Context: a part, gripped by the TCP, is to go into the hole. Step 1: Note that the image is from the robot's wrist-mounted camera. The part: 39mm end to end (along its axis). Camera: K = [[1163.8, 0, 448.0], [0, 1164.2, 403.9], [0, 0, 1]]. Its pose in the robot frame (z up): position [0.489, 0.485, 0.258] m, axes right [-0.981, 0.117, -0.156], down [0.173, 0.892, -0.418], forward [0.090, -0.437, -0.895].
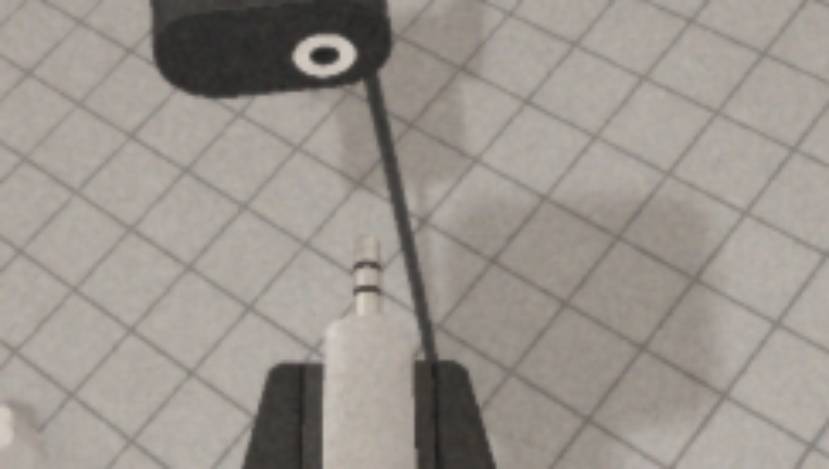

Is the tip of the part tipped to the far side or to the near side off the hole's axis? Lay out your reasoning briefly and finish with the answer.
If it were straight, the part would be seen about 60° from end-on
It's seen about 54° from end-on
Its tail end leans 60 - 54 = 6° to the near side, so its tip points to the far side
=> Far side

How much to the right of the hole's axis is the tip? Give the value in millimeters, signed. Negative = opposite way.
2.6

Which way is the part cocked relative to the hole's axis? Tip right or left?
Right

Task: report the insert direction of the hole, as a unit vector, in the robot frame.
[0.00, -1.00, 0.07]

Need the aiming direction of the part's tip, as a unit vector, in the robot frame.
[-0.07, -1.00, -0.05]

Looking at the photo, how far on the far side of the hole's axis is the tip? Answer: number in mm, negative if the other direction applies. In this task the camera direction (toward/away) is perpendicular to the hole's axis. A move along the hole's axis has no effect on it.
7.7

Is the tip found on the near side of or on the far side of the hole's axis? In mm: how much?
7.7 mm to the far side

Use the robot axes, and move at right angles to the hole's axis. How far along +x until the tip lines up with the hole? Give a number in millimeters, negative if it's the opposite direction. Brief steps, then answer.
Move right ≈ -2.6 mm, along [-0.99, -0.01, -0.16]
Move to the far side ≈ -7.7 mm, along [0.16, -0.07, -0.98]
x: -2.6 × -0.99 + -7.7 × 0.16 = 1.3 mm
=> 1.3
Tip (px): [366, 240]
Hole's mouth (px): [324, 55]
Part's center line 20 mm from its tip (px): [368, 382]
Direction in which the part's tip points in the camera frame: [-0.04, -0.88, 0.47]
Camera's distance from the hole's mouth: 15.1 cm
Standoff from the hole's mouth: 22.2 mm
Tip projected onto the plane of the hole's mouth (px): [349, 92]
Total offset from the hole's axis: 8.1 mm
